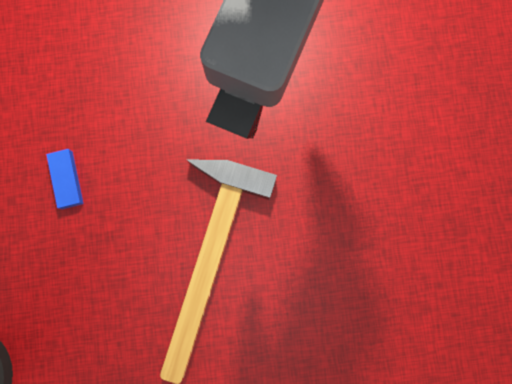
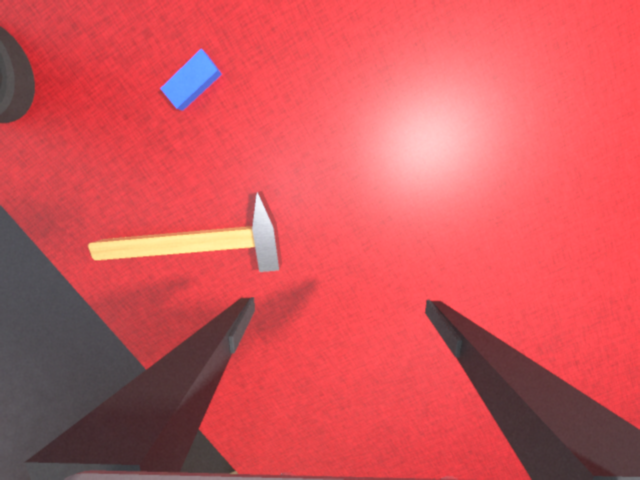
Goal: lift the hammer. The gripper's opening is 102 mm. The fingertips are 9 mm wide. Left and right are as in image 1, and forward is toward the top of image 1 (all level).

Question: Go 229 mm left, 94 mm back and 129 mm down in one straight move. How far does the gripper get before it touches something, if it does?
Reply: About 266 mm
